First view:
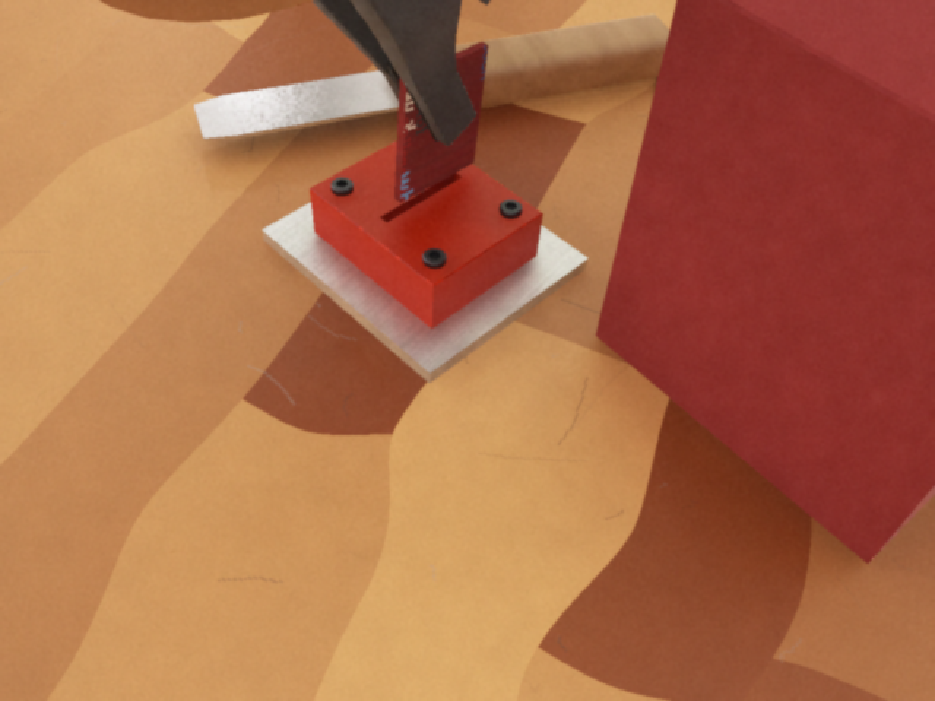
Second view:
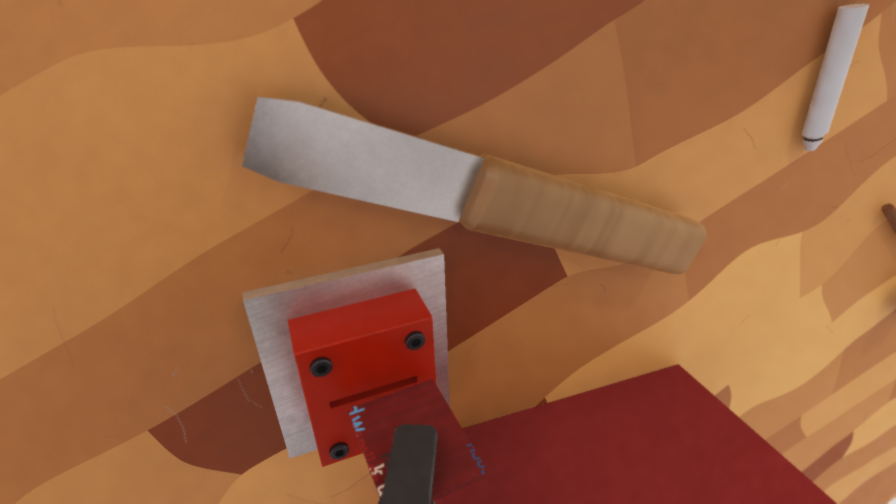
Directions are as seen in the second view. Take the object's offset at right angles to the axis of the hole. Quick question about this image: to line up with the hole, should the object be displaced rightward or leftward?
It should be displaced leftward.
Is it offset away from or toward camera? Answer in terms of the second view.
Away
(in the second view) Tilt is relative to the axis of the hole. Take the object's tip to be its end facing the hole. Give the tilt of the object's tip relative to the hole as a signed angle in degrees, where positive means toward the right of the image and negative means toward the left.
-3°
